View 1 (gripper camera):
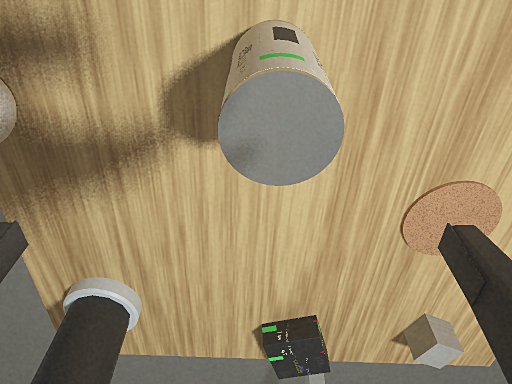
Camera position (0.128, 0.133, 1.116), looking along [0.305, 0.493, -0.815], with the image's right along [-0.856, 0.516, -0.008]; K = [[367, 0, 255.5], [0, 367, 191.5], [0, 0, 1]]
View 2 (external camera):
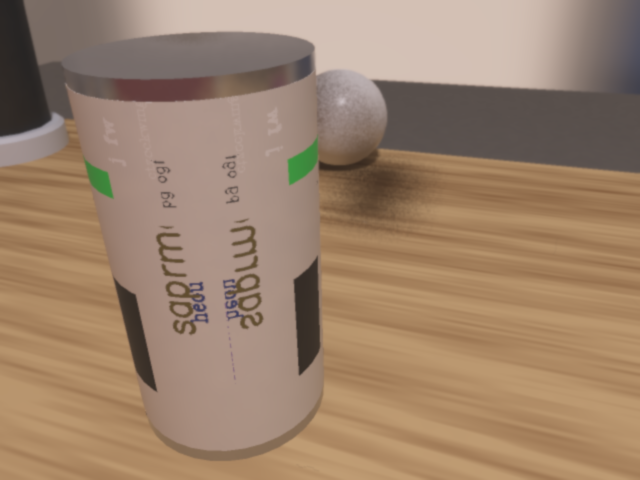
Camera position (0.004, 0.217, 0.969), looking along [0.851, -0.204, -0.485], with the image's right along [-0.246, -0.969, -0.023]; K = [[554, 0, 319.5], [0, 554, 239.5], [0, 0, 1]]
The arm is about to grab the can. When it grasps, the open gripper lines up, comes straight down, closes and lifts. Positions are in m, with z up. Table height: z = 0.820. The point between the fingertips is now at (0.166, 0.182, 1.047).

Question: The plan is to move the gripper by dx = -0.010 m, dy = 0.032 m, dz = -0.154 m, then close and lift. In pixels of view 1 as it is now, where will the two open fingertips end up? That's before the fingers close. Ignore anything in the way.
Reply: (204, 94) and (372, 95)

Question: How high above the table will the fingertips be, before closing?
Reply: 0.074 m

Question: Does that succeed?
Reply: Yes

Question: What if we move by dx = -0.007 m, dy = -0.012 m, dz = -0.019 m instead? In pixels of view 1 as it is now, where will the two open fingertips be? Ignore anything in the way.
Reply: (40, 148) and (428, 150)

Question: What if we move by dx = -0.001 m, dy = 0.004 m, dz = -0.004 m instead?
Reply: (43, 231) and (442, 233)
